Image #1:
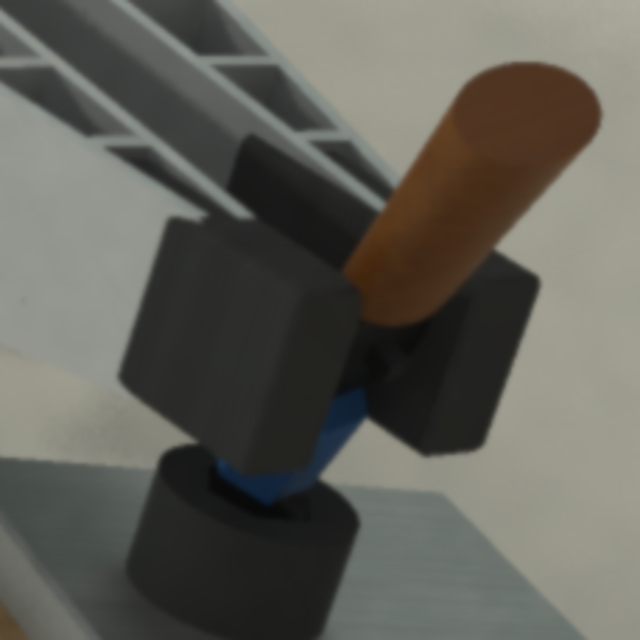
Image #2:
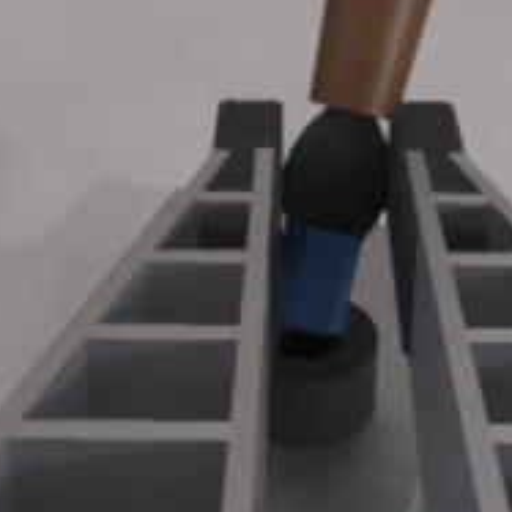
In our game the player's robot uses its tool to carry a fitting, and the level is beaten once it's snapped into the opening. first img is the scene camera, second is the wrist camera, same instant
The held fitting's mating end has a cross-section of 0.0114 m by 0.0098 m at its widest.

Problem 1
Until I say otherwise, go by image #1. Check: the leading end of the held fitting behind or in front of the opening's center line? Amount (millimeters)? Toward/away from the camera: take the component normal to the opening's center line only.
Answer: behind, 1.4 mm
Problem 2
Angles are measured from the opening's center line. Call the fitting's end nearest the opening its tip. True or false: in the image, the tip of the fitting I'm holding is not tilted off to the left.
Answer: False
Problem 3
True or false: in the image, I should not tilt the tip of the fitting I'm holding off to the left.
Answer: True
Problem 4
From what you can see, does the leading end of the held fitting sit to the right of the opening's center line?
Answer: no
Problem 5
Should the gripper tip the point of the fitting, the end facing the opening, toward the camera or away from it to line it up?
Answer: Toward the camera
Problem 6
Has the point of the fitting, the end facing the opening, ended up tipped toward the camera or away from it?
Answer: Away from it
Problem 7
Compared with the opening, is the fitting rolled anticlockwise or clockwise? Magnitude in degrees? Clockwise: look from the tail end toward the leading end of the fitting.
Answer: anticlockwise, 22 degrees
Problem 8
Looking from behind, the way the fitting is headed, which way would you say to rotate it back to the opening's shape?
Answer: Clockwise.
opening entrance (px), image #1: x=258, y=493
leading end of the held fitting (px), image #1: x=260, y=457
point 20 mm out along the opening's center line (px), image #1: x=320, y=311
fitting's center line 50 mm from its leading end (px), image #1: x=492, y=158
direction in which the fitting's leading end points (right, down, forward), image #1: [-0.30, 0.58, 0.76]
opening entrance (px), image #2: x=305, y=334
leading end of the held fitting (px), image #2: x=302, y=324
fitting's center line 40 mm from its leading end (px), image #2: x=367, y=44
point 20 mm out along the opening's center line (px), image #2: x=307, y=212
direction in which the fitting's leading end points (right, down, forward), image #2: [-0.23, 0.97, -0.10]
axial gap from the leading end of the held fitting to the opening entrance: 3.0 mm
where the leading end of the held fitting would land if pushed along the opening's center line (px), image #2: x=302, y=342
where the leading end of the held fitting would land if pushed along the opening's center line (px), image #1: x=251, y=485
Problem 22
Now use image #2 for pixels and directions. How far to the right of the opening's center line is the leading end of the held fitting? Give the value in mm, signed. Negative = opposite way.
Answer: -0.5
